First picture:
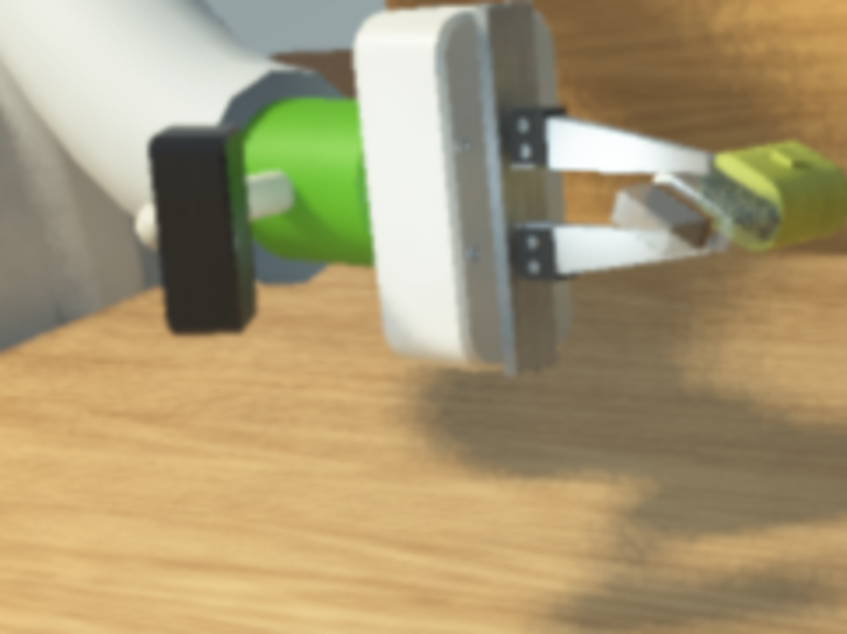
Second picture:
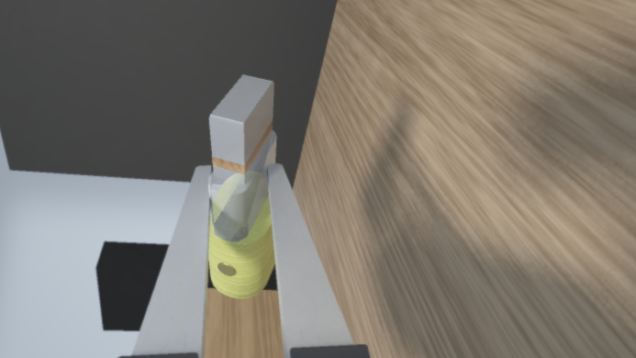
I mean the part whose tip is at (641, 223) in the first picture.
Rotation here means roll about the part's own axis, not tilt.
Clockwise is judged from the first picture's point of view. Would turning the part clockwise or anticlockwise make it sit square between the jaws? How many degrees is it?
Anticlockwise, 25°
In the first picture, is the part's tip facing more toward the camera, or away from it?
Toward
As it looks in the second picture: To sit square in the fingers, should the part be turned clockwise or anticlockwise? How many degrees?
Anticlockwise, 25°
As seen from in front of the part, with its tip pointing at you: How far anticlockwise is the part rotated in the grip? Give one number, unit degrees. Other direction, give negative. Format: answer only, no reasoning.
-25
